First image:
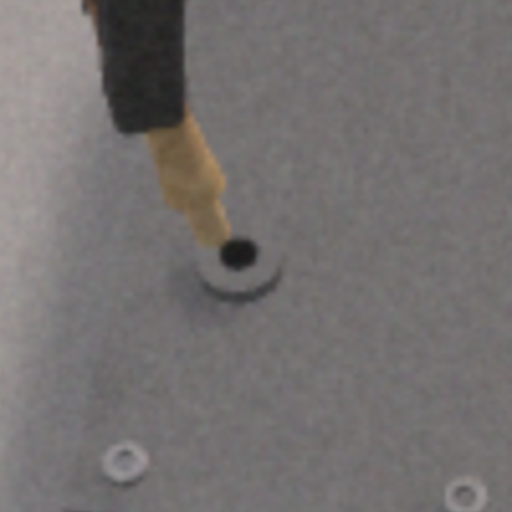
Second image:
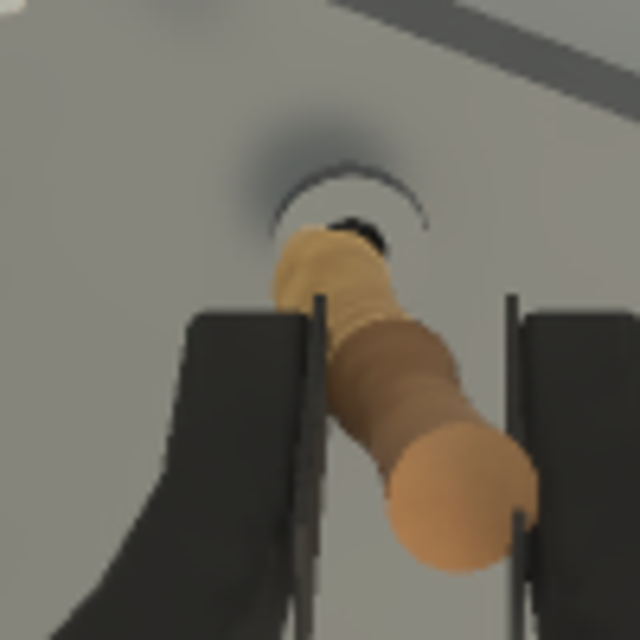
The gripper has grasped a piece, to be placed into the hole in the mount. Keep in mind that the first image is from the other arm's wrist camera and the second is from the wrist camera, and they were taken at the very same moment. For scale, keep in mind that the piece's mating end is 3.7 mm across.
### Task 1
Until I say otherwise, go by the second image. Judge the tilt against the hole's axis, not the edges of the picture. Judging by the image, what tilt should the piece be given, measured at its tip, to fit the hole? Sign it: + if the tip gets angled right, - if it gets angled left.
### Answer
6°
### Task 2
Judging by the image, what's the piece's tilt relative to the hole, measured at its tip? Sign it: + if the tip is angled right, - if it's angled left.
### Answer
-6°
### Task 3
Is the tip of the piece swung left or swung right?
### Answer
It's swung left.
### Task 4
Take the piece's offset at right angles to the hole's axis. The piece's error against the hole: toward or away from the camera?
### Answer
Toward
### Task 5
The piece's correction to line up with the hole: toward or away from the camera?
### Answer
Away
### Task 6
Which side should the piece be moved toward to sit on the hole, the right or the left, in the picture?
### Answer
right
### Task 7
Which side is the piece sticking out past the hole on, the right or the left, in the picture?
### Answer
left
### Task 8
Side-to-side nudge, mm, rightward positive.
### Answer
2 mm
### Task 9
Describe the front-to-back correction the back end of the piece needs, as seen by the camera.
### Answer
Leaning away from the camera
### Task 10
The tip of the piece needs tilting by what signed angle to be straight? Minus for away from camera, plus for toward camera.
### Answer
+7°
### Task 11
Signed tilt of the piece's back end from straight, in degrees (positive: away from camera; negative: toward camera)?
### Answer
-7°
